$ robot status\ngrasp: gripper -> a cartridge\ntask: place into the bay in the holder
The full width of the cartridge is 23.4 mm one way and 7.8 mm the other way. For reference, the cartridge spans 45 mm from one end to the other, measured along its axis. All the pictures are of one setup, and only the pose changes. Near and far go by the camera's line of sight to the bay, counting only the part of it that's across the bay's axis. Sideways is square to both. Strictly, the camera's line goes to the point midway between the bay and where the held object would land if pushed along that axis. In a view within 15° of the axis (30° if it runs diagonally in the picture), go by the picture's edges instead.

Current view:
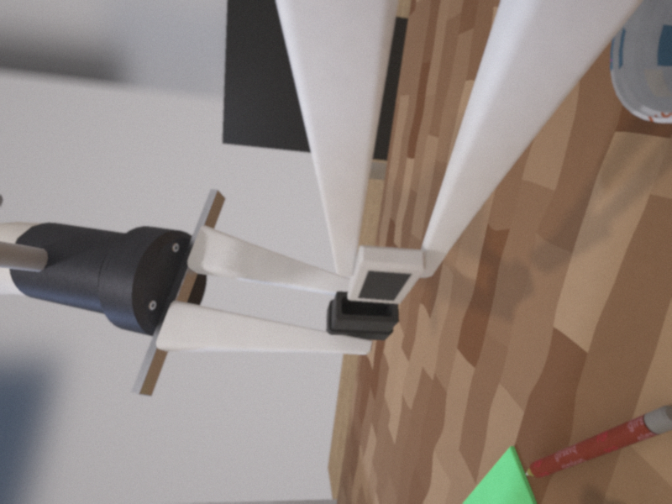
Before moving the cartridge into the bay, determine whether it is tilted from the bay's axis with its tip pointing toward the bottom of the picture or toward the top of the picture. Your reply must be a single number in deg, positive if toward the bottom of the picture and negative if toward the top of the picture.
-1.5
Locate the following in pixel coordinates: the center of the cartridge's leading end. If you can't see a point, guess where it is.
(374, 294)
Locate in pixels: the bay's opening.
(367, 306)
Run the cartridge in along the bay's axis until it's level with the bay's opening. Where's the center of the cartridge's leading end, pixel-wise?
(369, 301)
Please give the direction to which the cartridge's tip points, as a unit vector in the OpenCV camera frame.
[-0.06, 0.38, 0.92]

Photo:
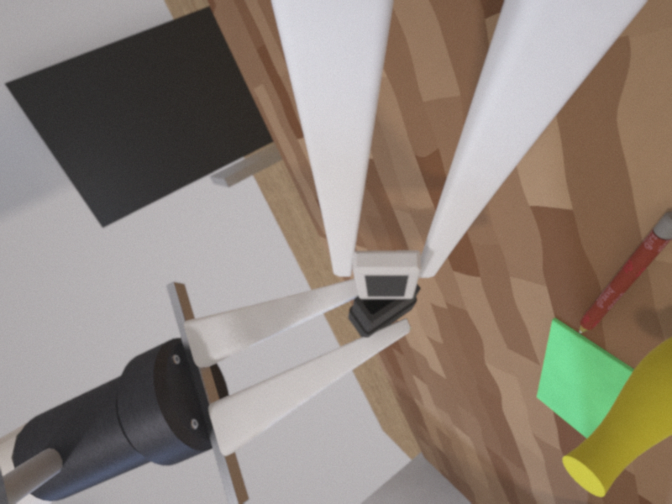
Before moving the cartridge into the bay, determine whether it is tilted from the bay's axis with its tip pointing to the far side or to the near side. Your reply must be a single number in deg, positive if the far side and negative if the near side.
6.9
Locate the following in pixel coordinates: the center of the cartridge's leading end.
(385, 290)
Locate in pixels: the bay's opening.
(387, 293)
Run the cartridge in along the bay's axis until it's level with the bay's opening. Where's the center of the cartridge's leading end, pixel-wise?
(383, 296)
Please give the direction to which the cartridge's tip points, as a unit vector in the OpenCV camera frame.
[0.10, 0.31, 0.94]

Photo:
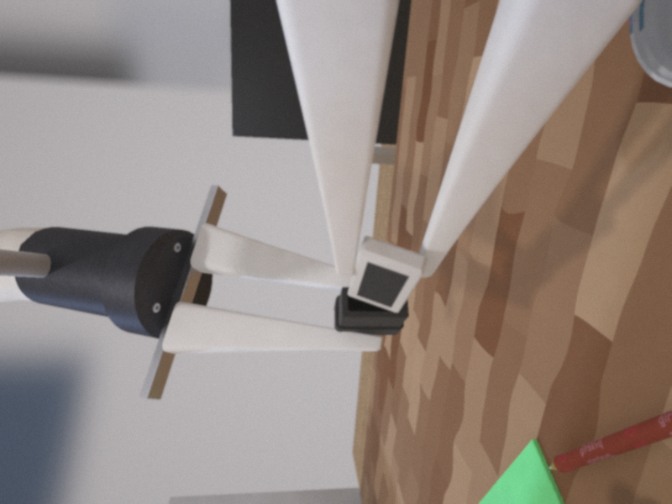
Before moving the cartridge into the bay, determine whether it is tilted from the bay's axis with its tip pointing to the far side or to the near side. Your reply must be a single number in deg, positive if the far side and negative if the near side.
-3.0
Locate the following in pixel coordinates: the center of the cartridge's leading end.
(374, 297)
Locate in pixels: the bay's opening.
(375, 301)
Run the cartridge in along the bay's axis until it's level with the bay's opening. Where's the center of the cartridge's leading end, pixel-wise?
(374, 297)
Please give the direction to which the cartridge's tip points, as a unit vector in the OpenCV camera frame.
[-0.07, 0.43, 0.90]

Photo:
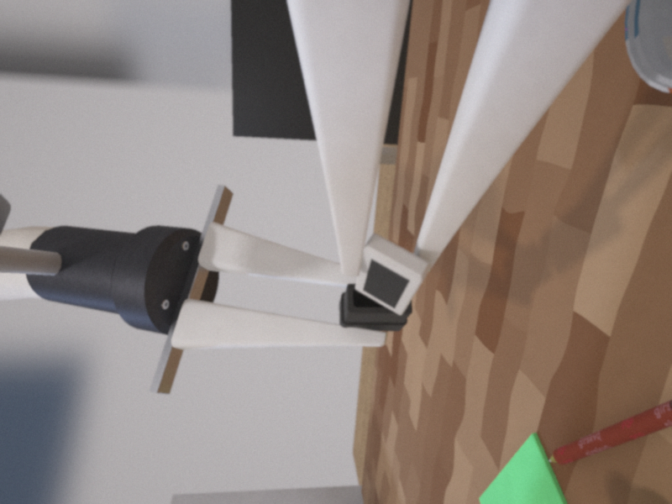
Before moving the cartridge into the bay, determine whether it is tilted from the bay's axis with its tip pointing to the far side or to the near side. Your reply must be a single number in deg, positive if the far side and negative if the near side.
-0.5
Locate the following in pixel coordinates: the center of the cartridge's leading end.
(381, 295)
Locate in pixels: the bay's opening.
(379, 298)
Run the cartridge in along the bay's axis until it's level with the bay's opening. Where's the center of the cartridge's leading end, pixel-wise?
(379, 298)
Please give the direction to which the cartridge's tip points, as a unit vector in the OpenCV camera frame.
[-0.03, 0.40, 0.92]

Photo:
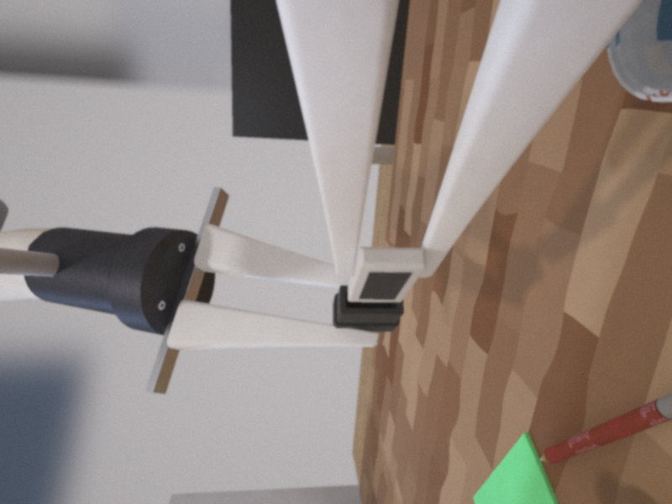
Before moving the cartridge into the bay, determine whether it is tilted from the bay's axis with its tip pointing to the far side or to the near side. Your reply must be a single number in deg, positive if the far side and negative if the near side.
0.0
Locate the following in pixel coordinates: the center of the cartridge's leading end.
(374, 294)
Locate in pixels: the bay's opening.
(371, 299)
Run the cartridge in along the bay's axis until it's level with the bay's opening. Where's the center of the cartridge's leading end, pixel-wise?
(371, 299)
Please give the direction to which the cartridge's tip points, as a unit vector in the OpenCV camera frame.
[-0.06, 0.38, 0.92]

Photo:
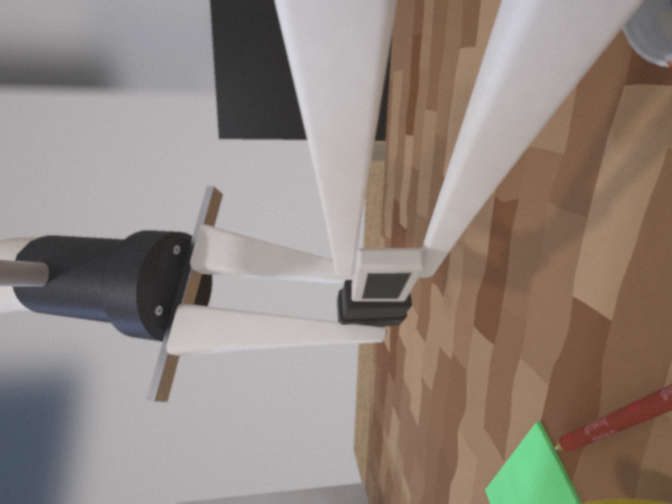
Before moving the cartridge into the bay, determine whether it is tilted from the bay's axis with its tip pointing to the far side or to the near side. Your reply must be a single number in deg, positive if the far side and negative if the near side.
2.4
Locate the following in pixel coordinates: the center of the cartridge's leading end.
(378, 293)
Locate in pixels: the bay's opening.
(378, 293)
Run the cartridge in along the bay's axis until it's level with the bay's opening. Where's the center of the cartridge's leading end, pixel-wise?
(378, 293)
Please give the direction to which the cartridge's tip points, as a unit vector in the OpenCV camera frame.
[-0.01, 0.36, 0.93]

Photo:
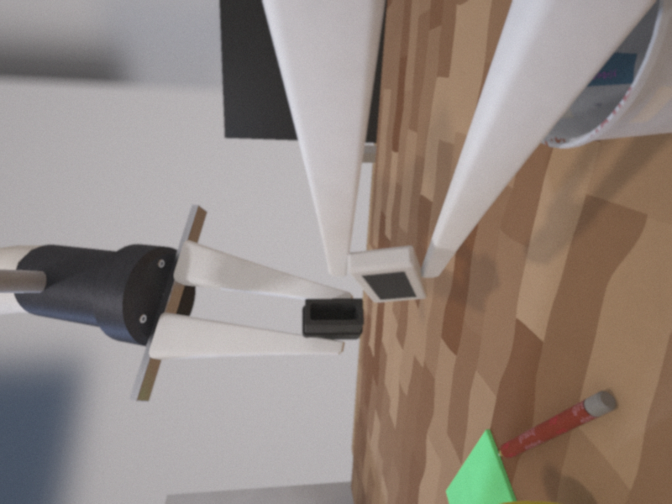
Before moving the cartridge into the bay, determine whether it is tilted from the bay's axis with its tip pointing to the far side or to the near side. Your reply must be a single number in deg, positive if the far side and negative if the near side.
9.6
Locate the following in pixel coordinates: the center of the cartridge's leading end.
(399, 292)
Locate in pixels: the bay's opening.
(334, 311)
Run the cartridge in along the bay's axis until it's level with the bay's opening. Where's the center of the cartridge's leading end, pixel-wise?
(388, 309)
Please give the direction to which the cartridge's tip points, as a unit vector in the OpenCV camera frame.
[0.29, 0.35, 0.89]

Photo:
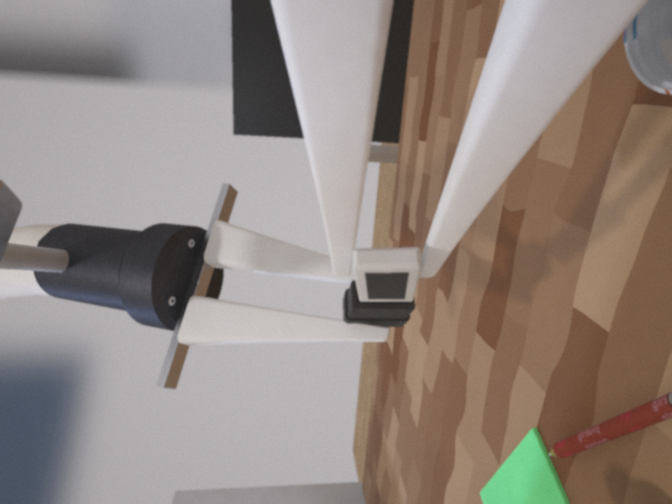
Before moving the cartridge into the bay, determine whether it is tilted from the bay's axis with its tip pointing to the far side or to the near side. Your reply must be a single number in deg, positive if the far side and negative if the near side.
5.0
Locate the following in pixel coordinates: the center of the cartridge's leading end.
(386, 293)
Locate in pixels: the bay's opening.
(383, 294)
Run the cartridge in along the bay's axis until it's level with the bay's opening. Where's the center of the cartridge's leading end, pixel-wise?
(383, 299)
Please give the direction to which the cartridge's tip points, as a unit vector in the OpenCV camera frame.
[0.10, 0.37, 0.92]
